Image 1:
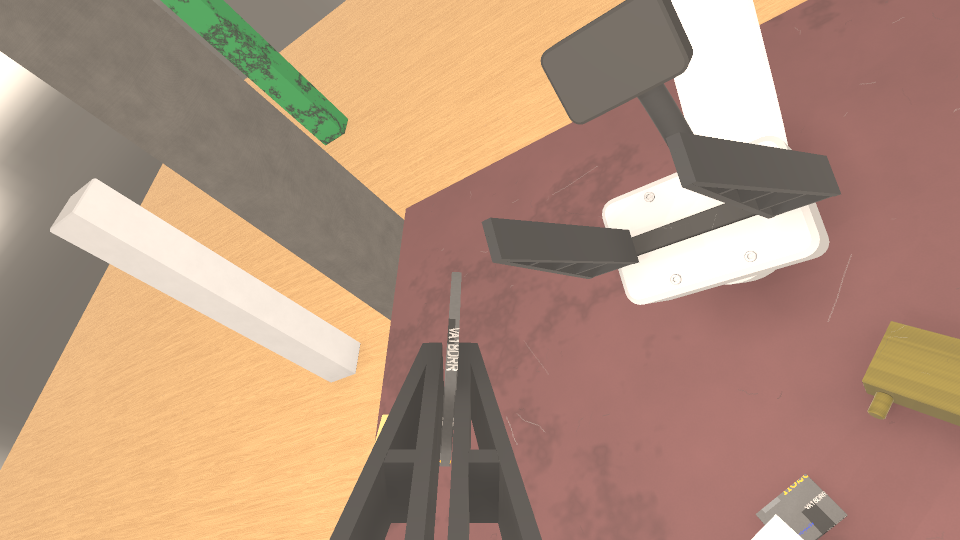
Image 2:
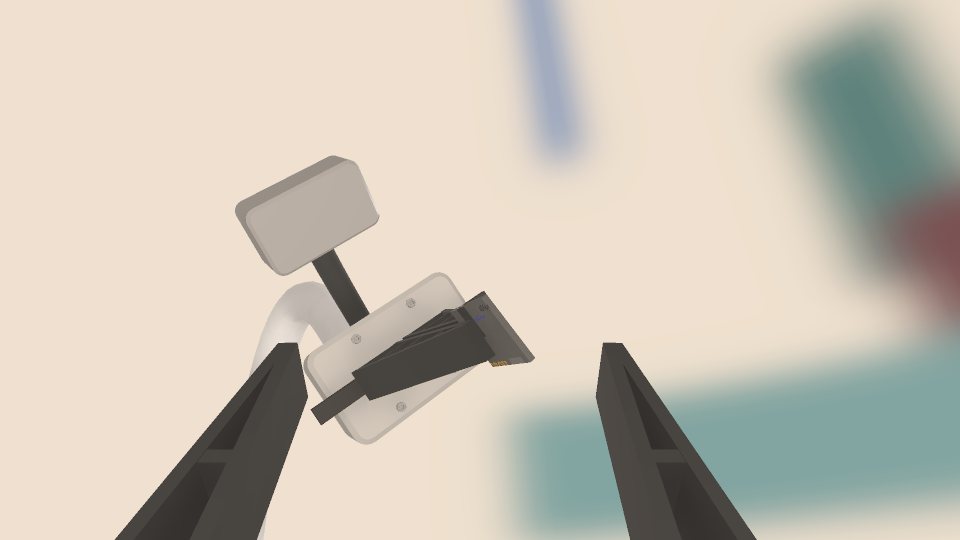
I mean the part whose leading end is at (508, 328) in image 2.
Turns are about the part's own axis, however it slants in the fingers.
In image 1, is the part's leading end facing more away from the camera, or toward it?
Away

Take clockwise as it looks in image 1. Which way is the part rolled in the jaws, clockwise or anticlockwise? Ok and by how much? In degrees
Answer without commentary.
4° clockwise
